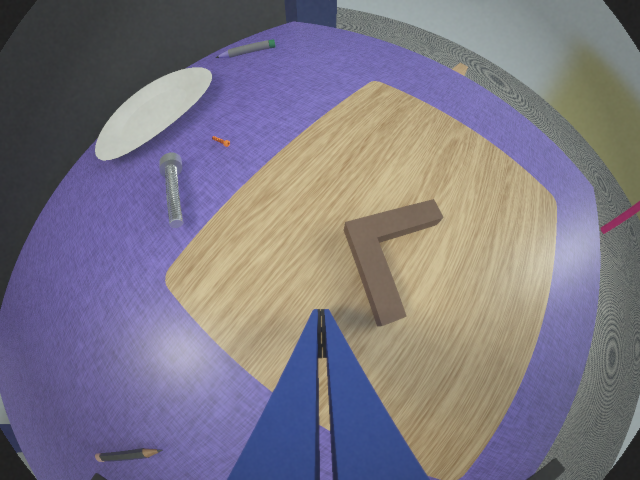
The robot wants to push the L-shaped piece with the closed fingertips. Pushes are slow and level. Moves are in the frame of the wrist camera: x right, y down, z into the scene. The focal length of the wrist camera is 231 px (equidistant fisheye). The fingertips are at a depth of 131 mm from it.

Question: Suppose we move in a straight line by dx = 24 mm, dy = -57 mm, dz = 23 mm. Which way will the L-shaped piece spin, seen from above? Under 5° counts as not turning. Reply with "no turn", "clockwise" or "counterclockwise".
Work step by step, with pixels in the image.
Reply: The push goes from [321, 320] to [357, 226].
In the image, it goes mostly up.
The center of mass is at [388, 246].
The push's line passes left of the center of mass.
Pushing up, left of the center of mass, turns it clockwise.
Answer: clockwise
